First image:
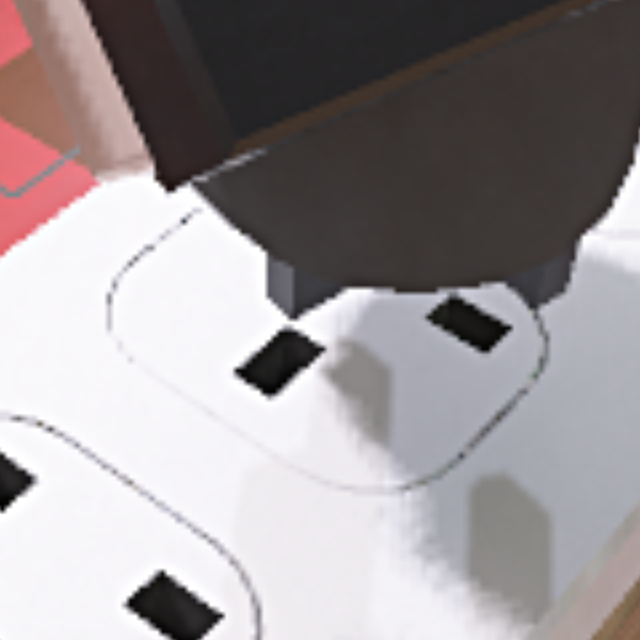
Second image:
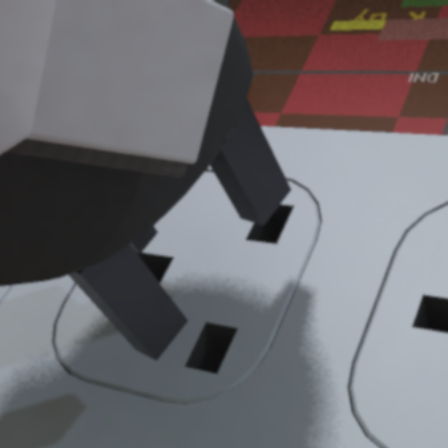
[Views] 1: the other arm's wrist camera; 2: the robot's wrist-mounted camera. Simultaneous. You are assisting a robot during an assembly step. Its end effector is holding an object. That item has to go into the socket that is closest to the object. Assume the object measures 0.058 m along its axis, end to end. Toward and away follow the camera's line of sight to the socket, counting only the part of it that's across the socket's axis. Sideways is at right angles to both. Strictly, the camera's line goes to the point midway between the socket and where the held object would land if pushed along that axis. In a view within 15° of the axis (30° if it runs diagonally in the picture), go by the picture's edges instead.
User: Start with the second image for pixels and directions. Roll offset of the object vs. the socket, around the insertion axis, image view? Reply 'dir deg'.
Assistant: cw 15
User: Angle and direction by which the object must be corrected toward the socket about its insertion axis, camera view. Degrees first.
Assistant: 15° counterclockwise
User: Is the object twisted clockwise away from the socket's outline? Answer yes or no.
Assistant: Yes
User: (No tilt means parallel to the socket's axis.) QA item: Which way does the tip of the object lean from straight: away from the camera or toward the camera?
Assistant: The tip leans 5° toward the camera.
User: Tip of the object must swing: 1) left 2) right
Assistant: 1
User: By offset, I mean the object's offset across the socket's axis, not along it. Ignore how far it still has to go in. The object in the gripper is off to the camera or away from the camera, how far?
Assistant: To the camera, 3.7 mm.
